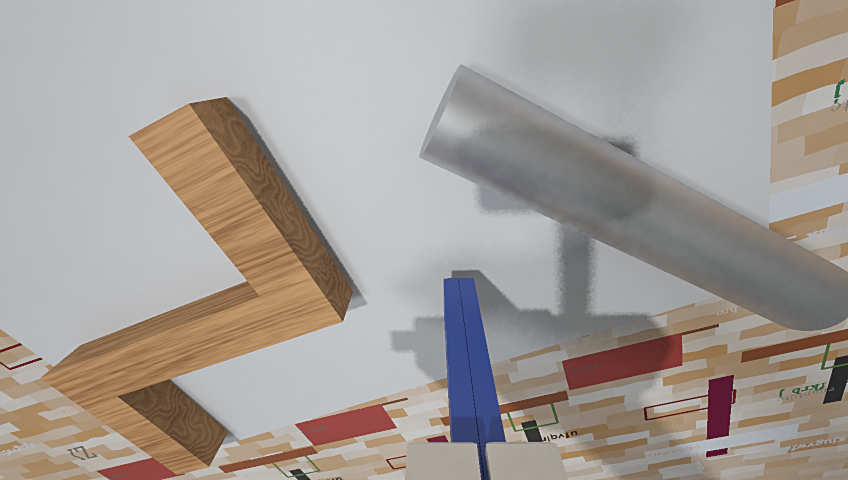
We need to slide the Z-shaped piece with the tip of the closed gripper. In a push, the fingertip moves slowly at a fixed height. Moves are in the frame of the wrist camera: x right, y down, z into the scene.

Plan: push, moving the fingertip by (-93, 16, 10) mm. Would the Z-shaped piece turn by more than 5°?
No.

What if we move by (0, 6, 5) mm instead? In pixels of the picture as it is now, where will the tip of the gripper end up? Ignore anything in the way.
(455, 300)

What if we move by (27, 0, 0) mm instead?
(517, 290)
